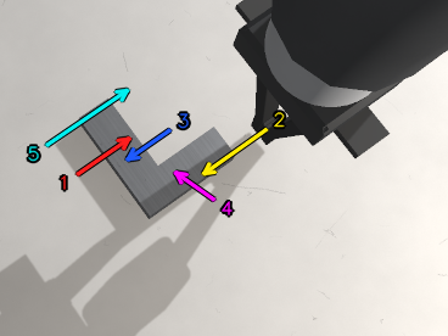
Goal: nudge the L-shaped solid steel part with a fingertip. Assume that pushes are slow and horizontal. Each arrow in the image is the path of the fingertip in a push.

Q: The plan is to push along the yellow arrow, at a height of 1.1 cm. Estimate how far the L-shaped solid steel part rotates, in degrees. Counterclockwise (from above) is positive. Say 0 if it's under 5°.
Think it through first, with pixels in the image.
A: The push goes from (265, 129) to (204, 173).
In the image, it goes mostly left.
The center of mass is at (152, 160).
The push's line passes below the center of mass.
Pushing left, below the center of mass, turns it clockwise.
Answer: -13
